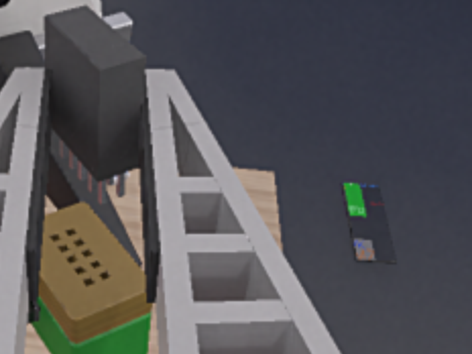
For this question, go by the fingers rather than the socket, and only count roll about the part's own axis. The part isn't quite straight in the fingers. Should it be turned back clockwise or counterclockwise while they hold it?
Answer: It should be turned back clockwise, 30 degrees.
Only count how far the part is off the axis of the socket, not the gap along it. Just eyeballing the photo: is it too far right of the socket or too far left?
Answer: It's too far right.
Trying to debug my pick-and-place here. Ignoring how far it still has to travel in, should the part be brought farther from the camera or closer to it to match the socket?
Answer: Farther
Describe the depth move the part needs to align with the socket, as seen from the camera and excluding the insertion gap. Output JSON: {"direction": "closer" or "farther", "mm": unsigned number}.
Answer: {"direction": "farther", "mm": 5}
